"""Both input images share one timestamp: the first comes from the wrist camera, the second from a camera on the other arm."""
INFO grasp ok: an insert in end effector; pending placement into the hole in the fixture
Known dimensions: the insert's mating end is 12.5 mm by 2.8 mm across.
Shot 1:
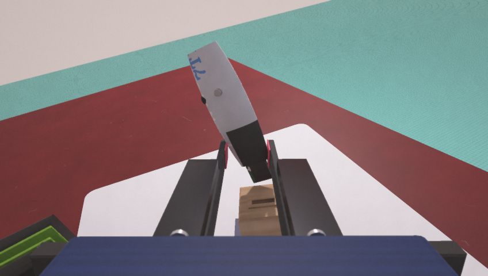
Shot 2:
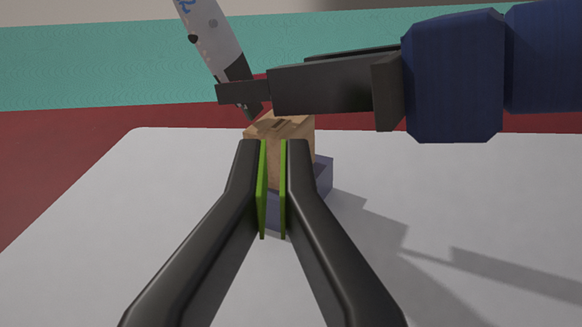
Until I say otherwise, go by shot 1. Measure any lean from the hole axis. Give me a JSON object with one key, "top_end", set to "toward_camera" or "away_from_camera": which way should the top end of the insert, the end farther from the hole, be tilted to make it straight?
{"top_end": "toward_camera"}

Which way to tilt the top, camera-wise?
Toward the camera.

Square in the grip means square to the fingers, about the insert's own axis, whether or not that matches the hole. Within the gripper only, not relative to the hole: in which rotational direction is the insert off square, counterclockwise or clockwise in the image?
Clockwise

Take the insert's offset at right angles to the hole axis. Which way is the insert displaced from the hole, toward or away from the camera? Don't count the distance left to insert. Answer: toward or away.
away

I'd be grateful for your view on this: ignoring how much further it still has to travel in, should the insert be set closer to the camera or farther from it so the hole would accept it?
closer

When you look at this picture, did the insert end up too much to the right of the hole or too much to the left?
right

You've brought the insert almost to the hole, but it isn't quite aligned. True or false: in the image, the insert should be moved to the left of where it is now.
True

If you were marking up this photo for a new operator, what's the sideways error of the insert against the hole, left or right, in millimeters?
Right, 2 mm

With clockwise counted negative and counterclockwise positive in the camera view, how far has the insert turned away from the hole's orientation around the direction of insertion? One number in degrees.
-11°

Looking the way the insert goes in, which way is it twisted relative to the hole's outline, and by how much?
Clockwise, 11°

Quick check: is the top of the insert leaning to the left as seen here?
Yes.

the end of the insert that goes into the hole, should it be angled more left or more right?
left

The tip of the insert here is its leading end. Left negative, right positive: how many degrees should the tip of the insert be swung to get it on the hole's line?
-15°
